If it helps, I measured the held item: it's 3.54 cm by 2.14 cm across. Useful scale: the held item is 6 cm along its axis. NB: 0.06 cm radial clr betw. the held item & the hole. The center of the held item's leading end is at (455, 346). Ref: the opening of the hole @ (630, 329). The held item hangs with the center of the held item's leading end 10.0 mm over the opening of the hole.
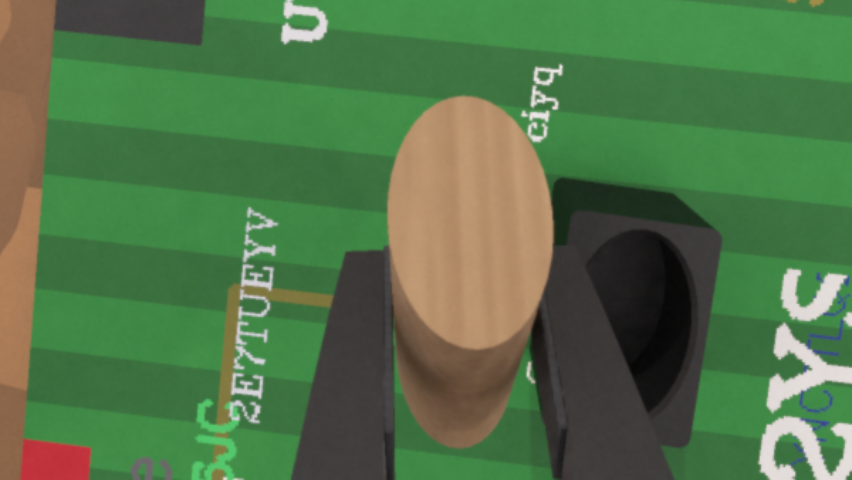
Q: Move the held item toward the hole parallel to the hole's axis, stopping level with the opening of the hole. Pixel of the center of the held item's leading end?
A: (455, 329)

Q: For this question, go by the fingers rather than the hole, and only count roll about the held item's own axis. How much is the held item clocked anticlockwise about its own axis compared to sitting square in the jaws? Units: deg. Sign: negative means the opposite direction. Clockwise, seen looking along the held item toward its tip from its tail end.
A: 0

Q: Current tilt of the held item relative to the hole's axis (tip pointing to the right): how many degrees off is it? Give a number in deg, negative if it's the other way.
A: -10

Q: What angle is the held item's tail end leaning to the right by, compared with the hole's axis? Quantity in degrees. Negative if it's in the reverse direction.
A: 10

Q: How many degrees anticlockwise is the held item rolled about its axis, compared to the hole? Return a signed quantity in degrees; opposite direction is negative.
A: 10

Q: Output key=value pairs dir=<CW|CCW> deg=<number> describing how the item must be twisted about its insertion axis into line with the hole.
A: dir=CW deg=10

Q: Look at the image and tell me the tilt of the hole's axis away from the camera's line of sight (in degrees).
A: 19

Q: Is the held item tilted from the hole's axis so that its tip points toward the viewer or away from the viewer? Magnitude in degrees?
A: 33° away

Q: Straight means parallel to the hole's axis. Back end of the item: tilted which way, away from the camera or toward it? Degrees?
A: Toward the camera, 33°

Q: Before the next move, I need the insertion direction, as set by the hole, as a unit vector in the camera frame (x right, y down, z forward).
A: [0.07, -0.07, 0.99]

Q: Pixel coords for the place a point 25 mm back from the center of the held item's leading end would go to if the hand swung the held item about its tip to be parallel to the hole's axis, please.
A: (452, 397)

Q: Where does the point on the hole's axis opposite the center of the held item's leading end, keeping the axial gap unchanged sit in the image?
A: (639, 346)

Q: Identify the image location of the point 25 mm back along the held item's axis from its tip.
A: (460, 301)

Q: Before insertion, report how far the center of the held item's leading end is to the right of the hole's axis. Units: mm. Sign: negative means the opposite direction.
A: -32.0

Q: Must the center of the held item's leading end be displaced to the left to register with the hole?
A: no

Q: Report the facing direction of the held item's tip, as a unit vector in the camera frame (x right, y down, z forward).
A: [0.02, 0.50, 0.87]
